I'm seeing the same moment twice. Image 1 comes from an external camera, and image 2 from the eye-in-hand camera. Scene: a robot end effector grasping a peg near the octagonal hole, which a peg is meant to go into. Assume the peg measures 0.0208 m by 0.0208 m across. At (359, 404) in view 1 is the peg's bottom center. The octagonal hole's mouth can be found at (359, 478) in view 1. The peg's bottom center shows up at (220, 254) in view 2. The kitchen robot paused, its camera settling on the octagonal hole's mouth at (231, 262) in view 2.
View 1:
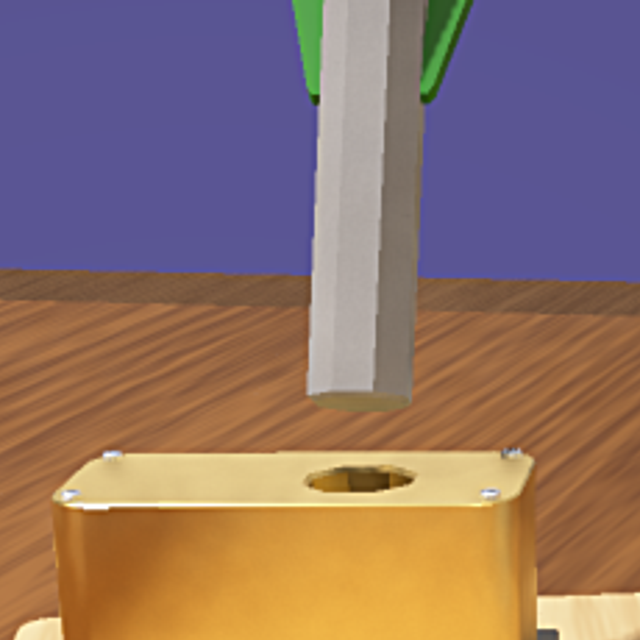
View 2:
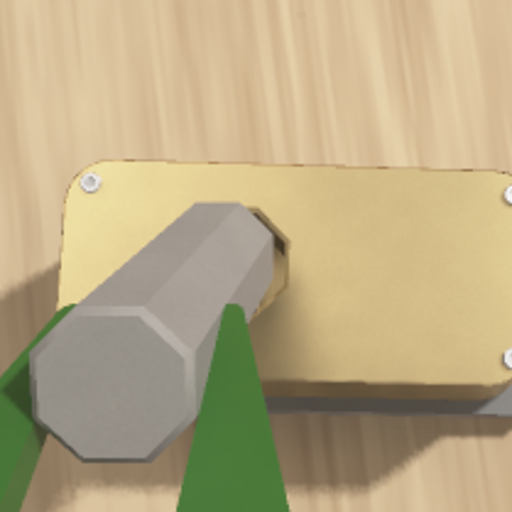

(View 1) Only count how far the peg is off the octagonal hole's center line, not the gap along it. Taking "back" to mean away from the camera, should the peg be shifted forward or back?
forward
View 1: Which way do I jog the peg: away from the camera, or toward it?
toward
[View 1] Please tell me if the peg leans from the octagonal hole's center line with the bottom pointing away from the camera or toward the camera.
Toward
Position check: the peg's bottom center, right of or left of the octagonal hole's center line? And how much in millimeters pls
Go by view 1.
Right, 0.5 mm
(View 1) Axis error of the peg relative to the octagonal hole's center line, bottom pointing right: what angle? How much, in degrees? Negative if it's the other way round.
-4.6
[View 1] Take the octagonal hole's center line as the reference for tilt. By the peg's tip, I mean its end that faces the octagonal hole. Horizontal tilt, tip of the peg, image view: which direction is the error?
Left
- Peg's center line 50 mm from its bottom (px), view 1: (369, 160)
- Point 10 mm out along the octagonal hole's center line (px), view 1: (358, 431)
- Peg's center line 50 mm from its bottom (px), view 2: (171, 313)
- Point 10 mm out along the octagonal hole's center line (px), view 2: (225, 253)
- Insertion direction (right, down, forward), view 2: [-0.05, 0.18, 0.98]
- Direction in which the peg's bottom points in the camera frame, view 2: [-0.03, -0.19, 0.98]
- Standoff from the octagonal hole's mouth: 15.4 mm
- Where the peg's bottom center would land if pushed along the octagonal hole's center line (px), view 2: (230, 268)
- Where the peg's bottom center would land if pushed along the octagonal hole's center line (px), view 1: (362, 477)
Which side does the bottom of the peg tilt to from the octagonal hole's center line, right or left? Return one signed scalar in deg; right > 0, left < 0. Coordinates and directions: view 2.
1.1
